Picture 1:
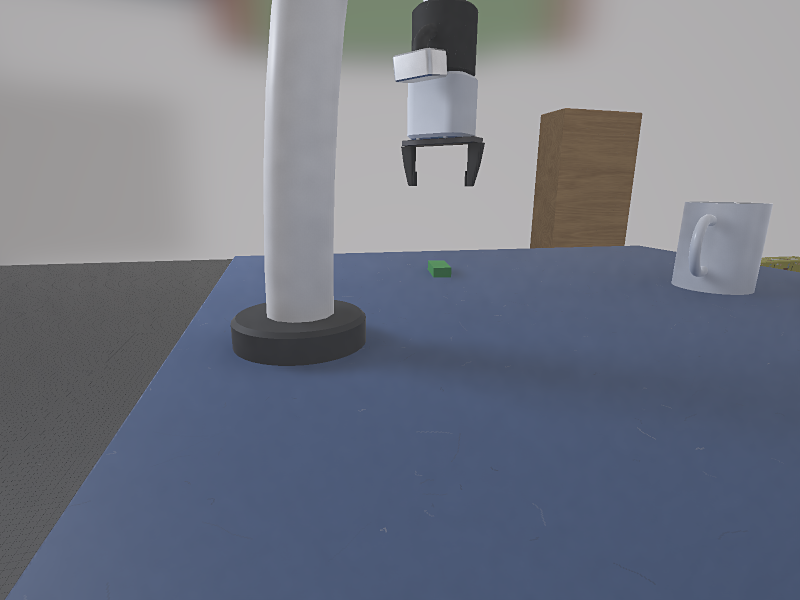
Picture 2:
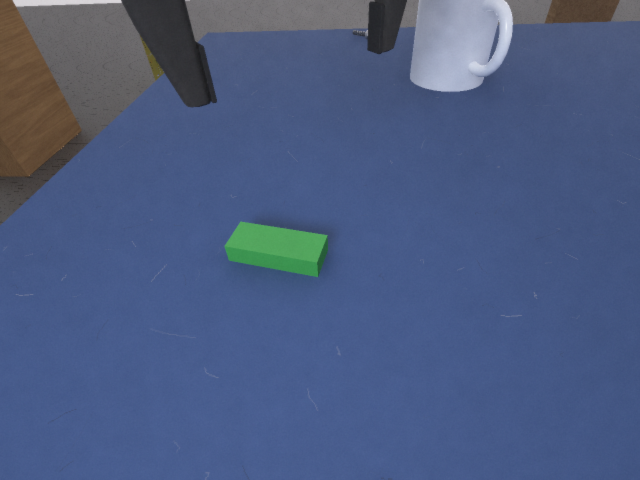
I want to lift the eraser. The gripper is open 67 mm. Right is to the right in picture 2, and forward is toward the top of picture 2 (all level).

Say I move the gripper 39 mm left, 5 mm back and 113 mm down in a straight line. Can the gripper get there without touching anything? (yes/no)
no
